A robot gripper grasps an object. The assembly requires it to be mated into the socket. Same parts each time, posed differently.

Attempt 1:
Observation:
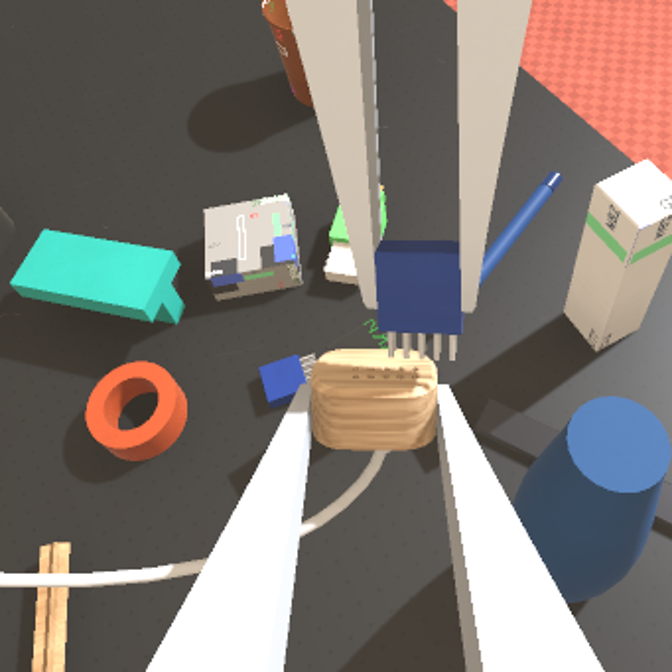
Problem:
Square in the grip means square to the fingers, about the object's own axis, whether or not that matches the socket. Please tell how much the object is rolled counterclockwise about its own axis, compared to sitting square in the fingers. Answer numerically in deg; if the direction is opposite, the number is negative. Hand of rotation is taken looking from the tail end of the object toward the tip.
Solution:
0
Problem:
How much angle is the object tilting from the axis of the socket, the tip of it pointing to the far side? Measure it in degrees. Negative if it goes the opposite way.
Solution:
-1
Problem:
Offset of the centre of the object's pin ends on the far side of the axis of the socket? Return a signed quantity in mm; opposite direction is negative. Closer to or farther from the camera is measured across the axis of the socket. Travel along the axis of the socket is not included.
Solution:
-2.1
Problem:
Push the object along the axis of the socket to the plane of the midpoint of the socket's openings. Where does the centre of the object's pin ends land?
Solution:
(421, 378)
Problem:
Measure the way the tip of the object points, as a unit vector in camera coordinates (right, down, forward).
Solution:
[0.06, 0.93, 0.36]

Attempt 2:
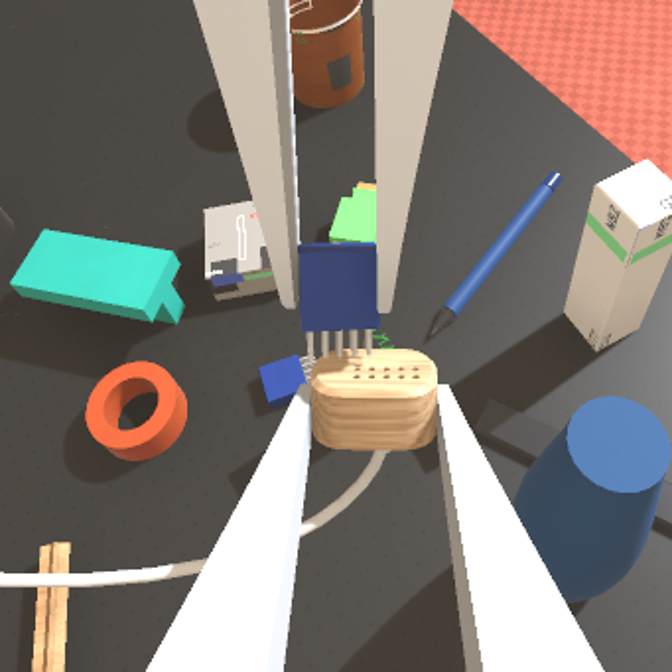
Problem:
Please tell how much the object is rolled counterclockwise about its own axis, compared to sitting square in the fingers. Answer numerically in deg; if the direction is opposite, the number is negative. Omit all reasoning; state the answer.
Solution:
15
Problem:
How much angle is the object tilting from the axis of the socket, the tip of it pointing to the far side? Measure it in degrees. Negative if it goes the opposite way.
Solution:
-7
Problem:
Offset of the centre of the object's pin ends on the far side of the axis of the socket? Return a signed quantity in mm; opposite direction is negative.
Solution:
4.2
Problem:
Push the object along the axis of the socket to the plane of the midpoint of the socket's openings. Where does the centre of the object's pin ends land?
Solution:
(339, 363)
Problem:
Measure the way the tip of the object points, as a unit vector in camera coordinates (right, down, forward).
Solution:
[0.00, 0.96, 0.27]

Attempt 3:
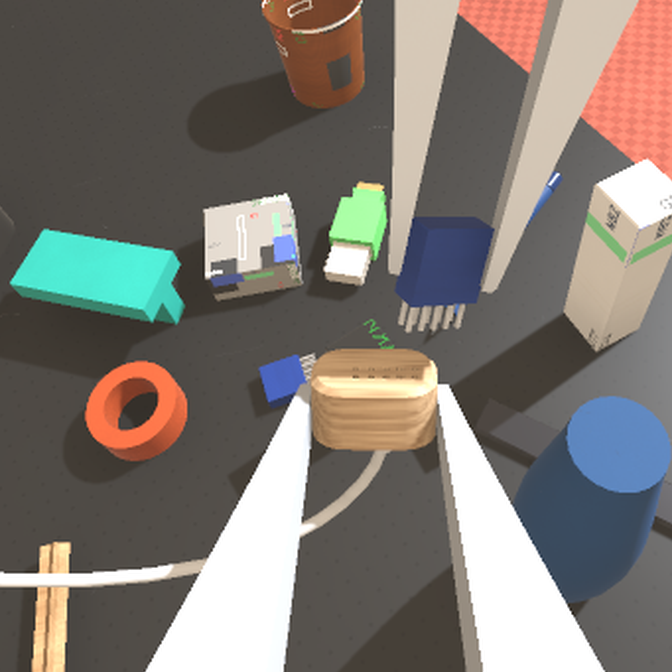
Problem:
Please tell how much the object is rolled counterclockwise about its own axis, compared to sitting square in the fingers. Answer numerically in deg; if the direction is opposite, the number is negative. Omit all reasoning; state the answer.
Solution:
31
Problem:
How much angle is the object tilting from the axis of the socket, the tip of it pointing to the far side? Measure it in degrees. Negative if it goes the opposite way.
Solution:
-1
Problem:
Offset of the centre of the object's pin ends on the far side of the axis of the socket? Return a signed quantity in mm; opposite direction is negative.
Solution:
7.3
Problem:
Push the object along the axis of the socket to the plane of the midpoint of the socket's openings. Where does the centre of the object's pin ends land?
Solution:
(428, 358)
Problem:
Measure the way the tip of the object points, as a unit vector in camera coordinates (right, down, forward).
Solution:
[-0.17, 0.91, 0.37]

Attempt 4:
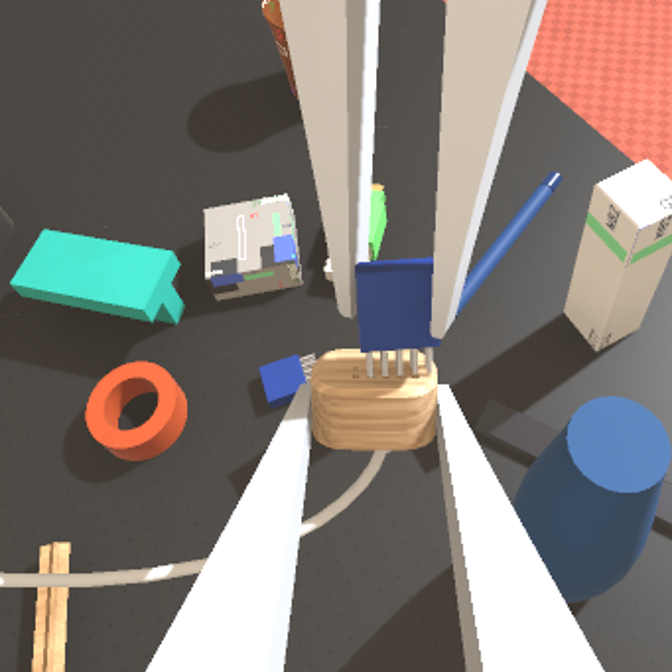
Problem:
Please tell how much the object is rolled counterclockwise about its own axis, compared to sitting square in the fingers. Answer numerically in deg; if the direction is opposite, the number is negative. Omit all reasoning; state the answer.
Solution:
28
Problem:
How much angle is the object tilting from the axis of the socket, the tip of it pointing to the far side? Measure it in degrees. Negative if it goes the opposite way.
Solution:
-3
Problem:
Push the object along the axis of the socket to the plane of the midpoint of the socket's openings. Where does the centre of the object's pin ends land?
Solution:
(399, 372)
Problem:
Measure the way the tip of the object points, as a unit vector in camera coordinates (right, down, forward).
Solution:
[0.05, 0.94, 0.32]
